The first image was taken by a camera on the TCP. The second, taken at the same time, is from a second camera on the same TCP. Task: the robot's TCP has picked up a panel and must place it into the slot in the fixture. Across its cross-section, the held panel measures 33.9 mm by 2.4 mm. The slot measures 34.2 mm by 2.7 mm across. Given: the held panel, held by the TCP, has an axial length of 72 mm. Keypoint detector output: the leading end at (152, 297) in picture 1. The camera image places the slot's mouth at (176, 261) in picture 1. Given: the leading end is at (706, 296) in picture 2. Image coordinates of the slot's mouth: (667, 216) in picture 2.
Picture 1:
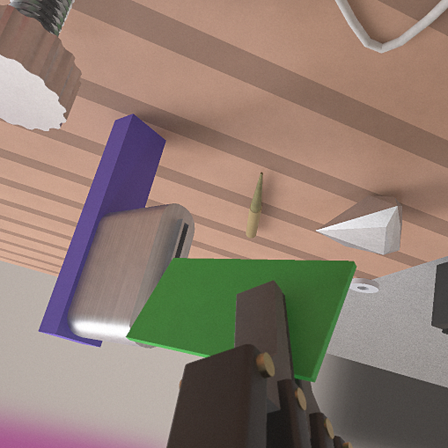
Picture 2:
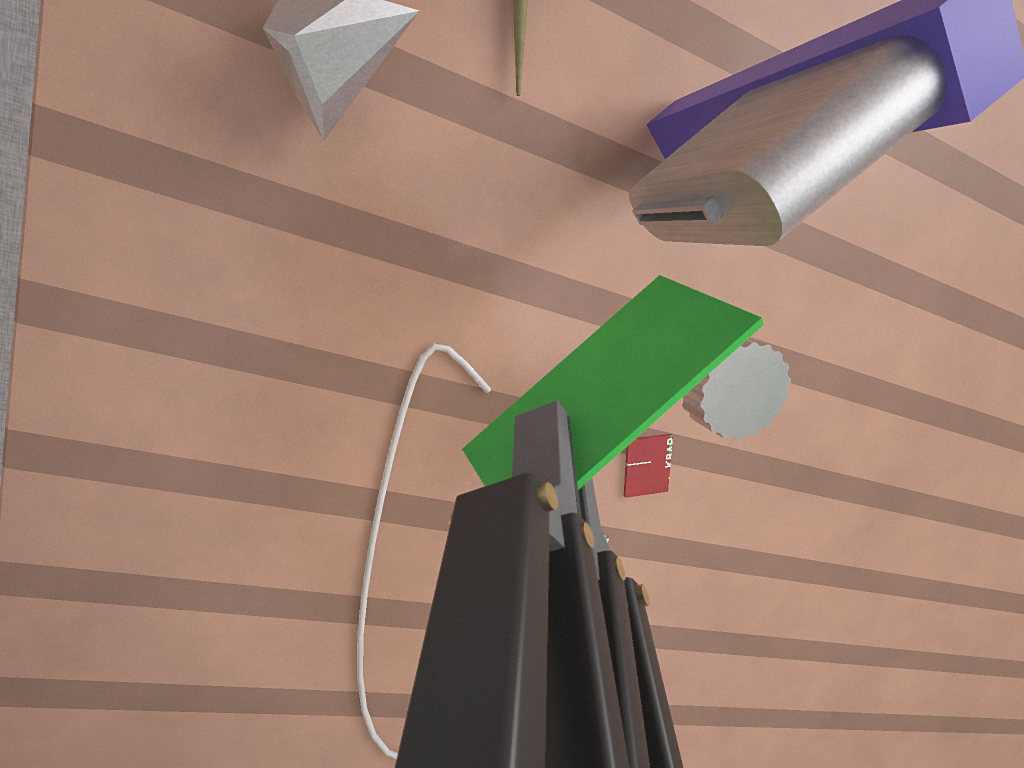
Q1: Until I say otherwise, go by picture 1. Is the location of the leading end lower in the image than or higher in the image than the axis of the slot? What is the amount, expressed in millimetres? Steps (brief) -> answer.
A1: Leading end at (152, 297), slot at (176, 261)
Gap along the axis ≈ 10.8 mm
Pushed straight in, it lands at (132, 296)
Its miss has a component of 35.3 px down in the image
Scale that way ≈ 2.56 px/mm
Offset = 35.3 / 2.56 = 13.8 mm
=> 13.8 mm lower
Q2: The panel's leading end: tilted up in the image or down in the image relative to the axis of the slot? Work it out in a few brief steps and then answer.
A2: Leading end at (152, 297)
50 mm back along its center line: (265, 309)
If it were straight, that would be at (268, 303)
The difference has a component of 6.2 px down in the image
At about 3.57 px/mm, that's 6.2 / 3.57 = 1.7 mm
Its tail end leans asin(1.7 / 50) = 2° that way, so its leading end points up in the image
=> Up
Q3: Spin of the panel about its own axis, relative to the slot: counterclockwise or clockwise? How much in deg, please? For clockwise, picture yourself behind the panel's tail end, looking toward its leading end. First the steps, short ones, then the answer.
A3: Across its leading end, its midline runs from (127, 338) to (174, 259)
Matched to the slot, that would run from (137, 343) to (166, 253)
So it's rolled about 16° clockwise
=> 16° clockwise
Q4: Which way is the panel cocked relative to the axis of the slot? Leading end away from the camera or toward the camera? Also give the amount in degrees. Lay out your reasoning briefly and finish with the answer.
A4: Leading end at (152, 297)
50 mm back along its center line: (265, 309)
If it were straight, that would be at (268, 303)
The difference has a component of 3.3 px toward the camera
At about 2.03 px/mm, that's 3.3 / 2.03 = 1.6 mm
Its tail end leans asin(1.6 / 50) = 2° that way, so its leading end points away from the camera
=> 2° away
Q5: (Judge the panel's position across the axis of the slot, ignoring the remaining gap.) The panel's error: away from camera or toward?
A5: Toward the camera.
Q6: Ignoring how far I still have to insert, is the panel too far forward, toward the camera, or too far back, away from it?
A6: It's too far forward.
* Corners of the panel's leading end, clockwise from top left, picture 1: (172, 257), (176, 261), (129, 340), (124, 336)
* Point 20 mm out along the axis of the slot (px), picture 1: (212, 260)
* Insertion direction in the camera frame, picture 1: [-0.77, 0.01, 0.63]
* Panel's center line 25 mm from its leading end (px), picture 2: (631, 363)
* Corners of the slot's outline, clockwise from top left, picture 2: (635, 214), (702, 210), (707, 219), (640, 221)
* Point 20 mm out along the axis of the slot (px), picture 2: (610, 263)
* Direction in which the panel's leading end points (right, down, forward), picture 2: [0.75, -0.66, 0.02]
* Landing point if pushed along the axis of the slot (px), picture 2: (741, 268)
